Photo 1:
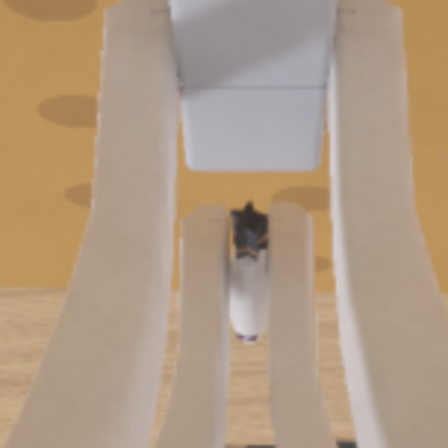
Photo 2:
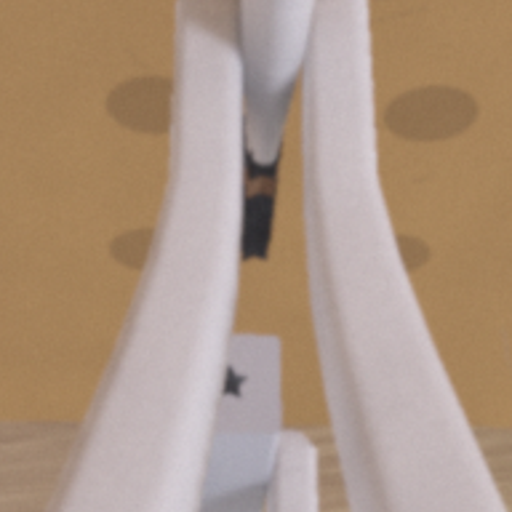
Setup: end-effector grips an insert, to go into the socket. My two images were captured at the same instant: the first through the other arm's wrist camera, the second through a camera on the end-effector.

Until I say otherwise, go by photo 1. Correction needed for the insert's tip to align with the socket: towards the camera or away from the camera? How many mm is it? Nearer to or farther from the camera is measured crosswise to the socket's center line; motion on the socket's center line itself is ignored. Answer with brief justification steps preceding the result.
Photo 1: tip at [247, 217], socket at [253, 107]
Photo 2: tip at [251, 248], socket at [229, 382]
Let g be the gap along the axis, d the offset away from photo 1's camera, and s the offset to the right in photo 1
s ≈ -0.5 mm
In photo 1 it looks 10.8 mm out along the axis: 0.43 g - 0.9 d = 10.8
In photo 2 it looks 12.0 mm out along the axis: 0.41 g + 0.91 d - 0.1 s = 12.0
Solving: g = 27.1 mm, d = 0.9 mm
Final answer: 0.9 mm towards
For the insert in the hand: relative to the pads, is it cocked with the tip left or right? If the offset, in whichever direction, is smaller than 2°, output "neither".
Right
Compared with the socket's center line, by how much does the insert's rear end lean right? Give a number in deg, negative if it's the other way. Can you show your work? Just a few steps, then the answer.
Tip at [247, 217]
50 mm back along its center line: [252, 300]
If it were straight, that would be at [249, 358]
The difference has a component of 3.4 px right
At about 7.7 px/mm, that's 3.4 / 7.7 = 0.4 mm
Its rear end leans asin(0.4 / 50) = 0° that way
Final answer: 0
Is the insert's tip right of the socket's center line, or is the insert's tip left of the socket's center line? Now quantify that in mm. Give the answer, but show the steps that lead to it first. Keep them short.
Tip at [247, 217], socket at [253, 107]
Gap along the axis ≈ 27.2 mm
Pushed straight in, it lands at [246, 98]
Its miss has a component of 6.6 px left
Scale that way ≈ 12.12 px/mm
Offset = 6.6 / 12.12 = 0.5 mm
Final answer: 0.5 mm left
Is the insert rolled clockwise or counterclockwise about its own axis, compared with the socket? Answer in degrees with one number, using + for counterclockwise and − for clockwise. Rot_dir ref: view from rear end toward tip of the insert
8
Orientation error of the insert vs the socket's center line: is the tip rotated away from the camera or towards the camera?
Towards
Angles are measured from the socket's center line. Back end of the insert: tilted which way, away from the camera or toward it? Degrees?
Away from the camera, 9°
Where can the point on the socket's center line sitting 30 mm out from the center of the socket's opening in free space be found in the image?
[253, 236]
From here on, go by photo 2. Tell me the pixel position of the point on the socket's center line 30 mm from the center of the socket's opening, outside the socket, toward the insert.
[247, 240]
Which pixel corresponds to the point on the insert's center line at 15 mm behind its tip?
[262, 135]
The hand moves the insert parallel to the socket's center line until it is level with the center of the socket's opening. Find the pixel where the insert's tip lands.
[234, 375]
